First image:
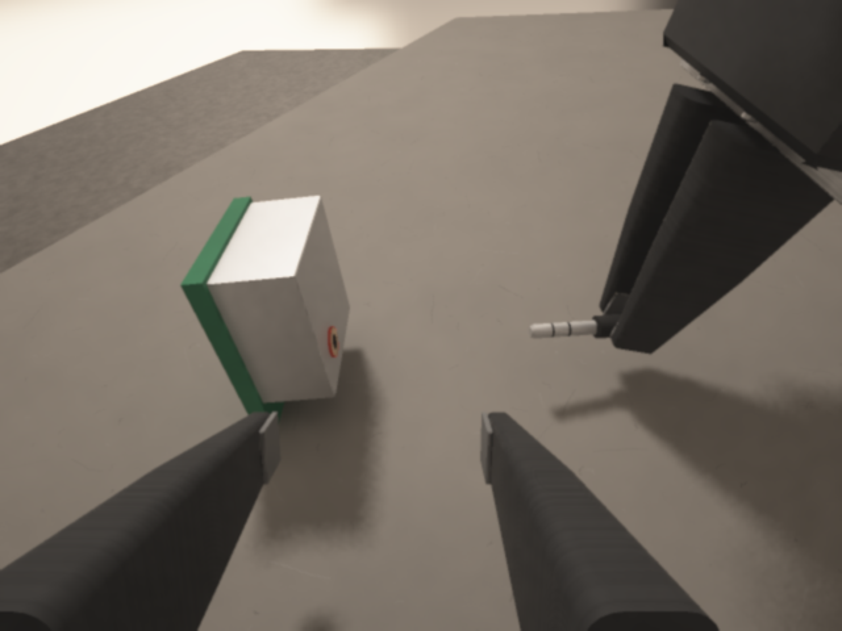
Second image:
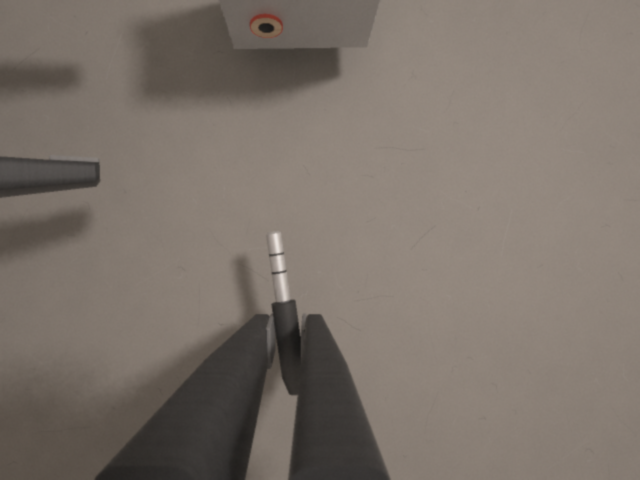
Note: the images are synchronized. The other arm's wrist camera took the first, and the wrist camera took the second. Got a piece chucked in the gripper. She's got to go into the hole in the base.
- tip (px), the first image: x=530, y=331
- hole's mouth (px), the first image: x=334, y=341
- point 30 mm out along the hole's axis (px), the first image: x=401, y=335
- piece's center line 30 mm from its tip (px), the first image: x=595, y=327
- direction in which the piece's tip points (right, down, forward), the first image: [-0.99, 0.06, -0.09]
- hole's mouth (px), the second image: x=266, y=28
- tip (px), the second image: x=273, y=231
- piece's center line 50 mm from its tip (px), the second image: x=290, y=348
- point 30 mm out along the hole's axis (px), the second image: x=268, y=95
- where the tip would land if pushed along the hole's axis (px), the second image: x=267, y=33
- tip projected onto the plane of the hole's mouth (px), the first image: x=336, y=348
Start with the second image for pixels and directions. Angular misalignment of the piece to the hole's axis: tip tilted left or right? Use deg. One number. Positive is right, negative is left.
-6.5
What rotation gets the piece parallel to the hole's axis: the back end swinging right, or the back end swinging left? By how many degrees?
left, 6.5°
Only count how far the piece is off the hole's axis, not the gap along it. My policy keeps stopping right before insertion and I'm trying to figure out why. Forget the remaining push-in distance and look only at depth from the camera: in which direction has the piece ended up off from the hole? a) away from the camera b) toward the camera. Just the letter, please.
a
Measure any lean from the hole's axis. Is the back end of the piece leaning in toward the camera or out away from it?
away
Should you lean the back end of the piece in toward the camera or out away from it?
toward
